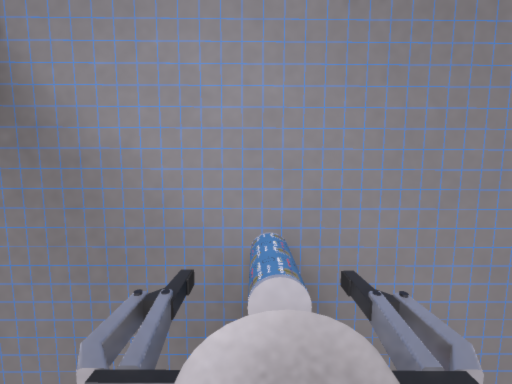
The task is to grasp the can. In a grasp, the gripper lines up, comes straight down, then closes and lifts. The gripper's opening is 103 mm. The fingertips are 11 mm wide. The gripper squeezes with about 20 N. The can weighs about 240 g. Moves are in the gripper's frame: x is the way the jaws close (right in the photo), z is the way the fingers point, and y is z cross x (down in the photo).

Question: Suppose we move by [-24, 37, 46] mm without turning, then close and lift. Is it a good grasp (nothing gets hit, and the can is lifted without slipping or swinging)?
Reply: No.

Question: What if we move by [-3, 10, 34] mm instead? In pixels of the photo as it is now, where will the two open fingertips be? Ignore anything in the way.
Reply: [201, 270] and [321, 270]

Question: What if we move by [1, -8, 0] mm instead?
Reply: [196, 265] and [343, 266]

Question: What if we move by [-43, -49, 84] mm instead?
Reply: [173, 194] and [272, 194]

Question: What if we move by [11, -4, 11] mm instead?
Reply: [212, 265] and [349, 266]

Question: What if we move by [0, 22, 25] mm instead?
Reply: [202, 289] and [328, 289]

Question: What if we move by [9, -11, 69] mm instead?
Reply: [221, 234] and [325, 235]

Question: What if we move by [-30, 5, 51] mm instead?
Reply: [176, 256] and [288, 256]

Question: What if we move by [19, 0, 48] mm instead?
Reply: [228, 252] and [341, 253]
